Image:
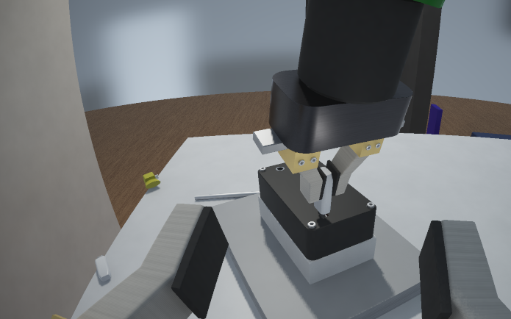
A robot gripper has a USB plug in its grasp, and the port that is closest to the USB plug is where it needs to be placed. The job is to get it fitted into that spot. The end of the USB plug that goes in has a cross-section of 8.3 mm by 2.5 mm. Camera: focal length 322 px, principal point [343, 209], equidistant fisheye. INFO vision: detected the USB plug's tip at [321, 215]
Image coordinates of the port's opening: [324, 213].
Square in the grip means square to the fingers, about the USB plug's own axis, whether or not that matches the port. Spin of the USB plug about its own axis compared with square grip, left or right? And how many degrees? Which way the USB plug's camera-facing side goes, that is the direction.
Can't tell exactly from this view: somewhere between 20° left and 19° right. I'd look again from closer, or from another side.
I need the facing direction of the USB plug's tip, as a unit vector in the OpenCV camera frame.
[-0.10, 0.76, 0.64]
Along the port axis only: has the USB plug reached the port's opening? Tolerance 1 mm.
Yes
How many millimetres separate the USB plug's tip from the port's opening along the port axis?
0.9 mm
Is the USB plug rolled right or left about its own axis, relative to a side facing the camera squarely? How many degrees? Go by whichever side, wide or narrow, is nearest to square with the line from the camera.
Can't tell exactly from this view: somewhere between 5° right and 45° right. I'd look again from closer, or from another side.
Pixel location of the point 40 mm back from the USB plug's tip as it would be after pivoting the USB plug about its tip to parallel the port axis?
[321, 169]
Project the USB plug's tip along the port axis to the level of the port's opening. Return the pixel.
[321, 216]
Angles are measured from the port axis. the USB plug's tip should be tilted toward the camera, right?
yes
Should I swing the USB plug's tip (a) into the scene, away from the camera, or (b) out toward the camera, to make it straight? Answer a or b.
b
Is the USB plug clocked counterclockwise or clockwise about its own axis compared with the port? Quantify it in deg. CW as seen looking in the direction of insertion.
Hard to tell from this view: somewhere between 17° clockwise and 22° counterclockwise. A closer look or another angle would help.
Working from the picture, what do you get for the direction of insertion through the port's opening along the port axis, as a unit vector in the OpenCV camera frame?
[-0.04, 0.83, 0.56]
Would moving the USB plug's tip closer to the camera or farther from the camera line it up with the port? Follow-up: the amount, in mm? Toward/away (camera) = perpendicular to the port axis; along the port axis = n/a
Farther, 4.1 mm
